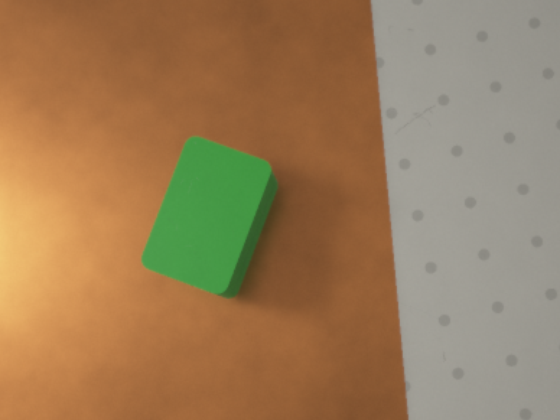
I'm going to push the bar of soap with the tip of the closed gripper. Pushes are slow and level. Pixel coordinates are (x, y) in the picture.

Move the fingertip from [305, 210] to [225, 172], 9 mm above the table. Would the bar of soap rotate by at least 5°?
Yes.

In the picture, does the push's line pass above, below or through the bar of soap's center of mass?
Above it

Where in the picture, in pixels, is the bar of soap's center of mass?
[212, 220]

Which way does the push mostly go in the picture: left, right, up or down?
left
